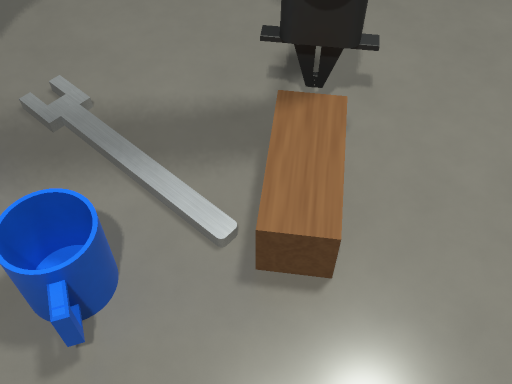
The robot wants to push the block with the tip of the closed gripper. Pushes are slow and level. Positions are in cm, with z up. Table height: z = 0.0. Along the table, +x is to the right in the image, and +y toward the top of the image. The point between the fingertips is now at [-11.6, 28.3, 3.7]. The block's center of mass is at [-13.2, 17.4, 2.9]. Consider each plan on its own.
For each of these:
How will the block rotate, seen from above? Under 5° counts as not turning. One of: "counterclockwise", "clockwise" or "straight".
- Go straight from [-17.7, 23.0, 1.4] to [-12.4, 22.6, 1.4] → clockwise
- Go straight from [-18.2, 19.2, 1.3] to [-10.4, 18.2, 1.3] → clockwise
